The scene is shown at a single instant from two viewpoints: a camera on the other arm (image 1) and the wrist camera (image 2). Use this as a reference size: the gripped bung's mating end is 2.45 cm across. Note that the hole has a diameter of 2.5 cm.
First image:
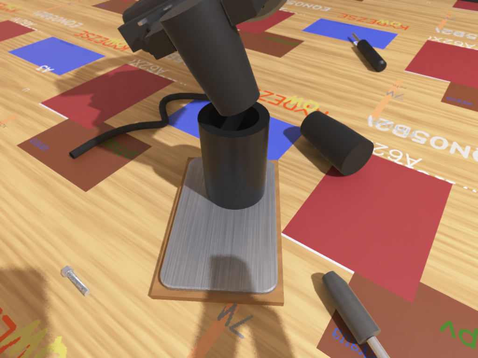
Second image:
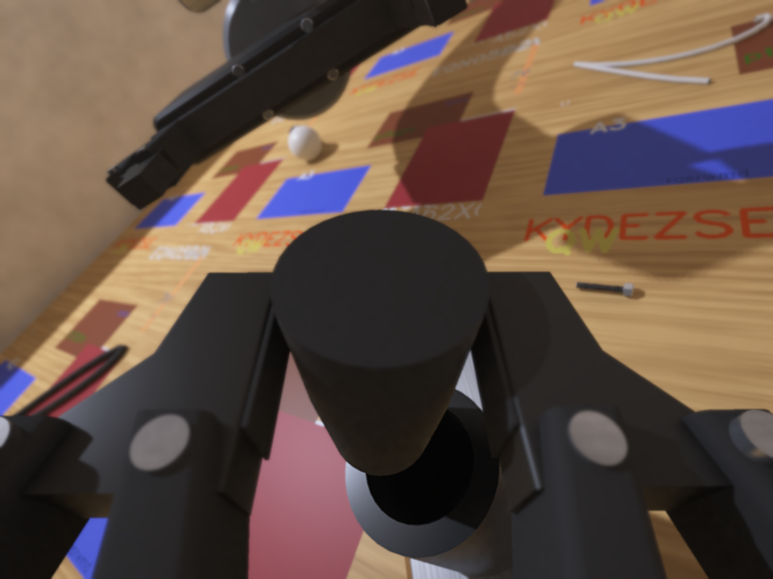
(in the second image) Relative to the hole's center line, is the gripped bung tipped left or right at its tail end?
right
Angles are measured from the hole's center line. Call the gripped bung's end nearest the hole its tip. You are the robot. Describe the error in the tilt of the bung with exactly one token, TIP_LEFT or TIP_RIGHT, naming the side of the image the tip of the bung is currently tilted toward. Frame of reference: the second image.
TIP_LEFT
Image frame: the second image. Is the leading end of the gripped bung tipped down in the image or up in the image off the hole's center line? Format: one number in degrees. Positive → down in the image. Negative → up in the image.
1
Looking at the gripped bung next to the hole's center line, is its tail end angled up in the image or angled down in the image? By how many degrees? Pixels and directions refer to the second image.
up, 1 degree
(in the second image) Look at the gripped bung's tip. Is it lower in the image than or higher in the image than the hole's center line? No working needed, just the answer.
higher
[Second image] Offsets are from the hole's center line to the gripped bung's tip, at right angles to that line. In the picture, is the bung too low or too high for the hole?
It's too high in the picture.
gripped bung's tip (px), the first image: (239, 102)
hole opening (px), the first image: (233, 115)
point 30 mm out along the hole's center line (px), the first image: (232, 55)
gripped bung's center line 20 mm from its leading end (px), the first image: (218, 62)
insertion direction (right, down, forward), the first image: [0.01, 0.72, 0.69]
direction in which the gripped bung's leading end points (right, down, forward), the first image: [0.42, 0.70, 0.58]
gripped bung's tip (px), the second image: (381, 423)
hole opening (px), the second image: (416, 458)
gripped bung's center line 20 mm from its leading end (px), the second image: (380, 375)
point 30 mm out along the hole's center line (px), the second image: (350, 403)
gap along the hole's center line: 10.4 mm
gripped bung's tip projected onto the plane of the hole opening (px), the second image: (400, 439)
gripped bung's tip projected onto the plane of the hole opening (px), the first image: (239, 121)
